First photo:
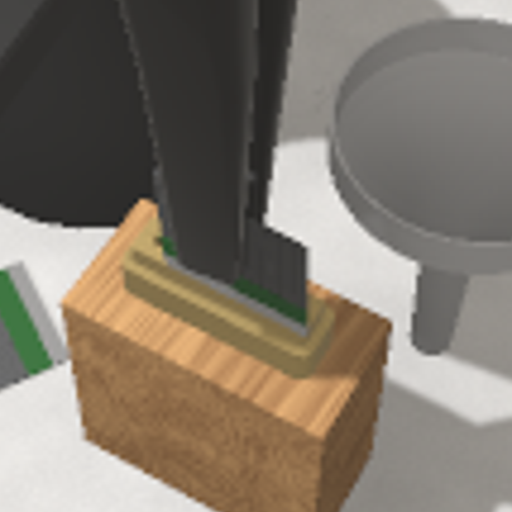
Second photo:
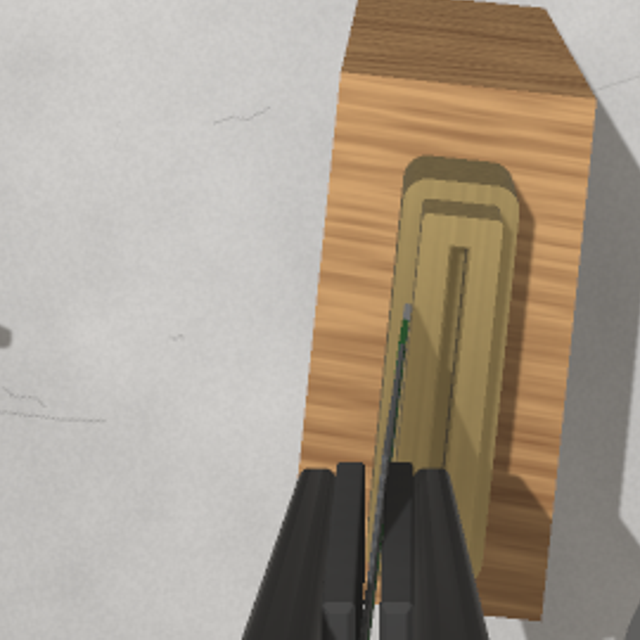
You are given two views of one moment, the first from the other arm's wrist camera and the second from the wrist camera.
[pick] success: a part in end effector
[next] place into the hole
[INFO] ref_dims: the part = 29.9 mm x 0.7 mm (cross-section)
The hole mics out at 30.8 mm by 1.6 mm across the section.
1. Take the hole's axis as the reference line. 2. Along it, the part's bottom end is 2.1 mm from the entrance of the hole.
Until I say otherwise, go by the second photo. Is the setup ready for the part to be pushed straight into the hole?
Not yet. Swing the part's rear end 3 deg to the right, pivoting on its leading end. Shift the part 5 mm to the right and 4 mm toward the viewer. Then slide it straight in.
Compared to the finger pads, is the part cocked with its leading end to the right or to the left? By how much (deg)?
Right, 3 deg
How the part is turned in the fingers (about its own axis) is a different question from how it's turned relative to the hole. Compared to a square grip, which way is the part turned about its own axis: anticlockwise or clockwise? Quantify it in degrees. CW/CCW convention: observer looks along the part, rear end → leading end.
Clockwise, 7 deg
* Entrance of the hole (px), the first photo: (226, 273)
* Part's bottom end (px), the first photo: (235, 298)
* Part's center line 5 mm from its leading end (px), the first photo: (234, 285)
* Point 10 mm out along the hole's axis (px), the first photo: (226, 244)
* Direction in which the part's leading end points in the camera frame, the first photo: [-0.04, 0.61, 0.79]
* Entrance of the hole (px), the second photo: (443, 403)
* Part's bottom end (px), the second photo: (389, 455)
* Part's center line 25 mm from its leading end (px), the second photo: (368, 601)
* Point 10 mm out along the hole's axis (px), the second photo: (446, 451)
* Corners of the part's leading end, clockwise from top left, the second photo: (404, 309), (410, 310), (375, 601), (368, 600)
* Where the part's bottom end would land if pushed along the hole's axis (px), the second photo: (389, 445)
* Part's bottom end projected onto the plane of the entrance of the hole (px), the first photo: (235, 304)
